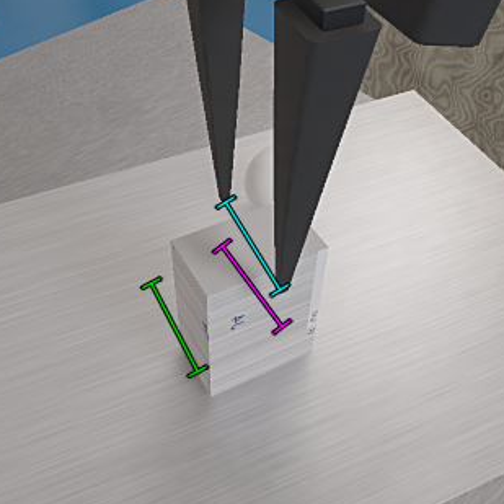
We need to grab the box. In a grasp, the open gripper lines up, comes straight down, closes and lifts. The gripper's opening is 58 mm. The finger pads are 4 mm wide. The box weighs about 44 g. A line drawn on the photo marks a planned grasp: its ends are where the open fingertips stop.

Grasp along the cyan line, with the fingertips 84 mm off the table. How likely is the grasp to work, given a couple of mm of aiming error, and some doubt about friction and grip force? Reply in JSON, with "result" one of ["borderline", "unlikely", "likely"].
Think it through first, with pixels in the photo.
Open fingertips: (225, 202) and (280, 289)
Way in: clear.
Between the pads: nothing. They close 4 mm short of it.
Answer: {"result": "unlikely"}
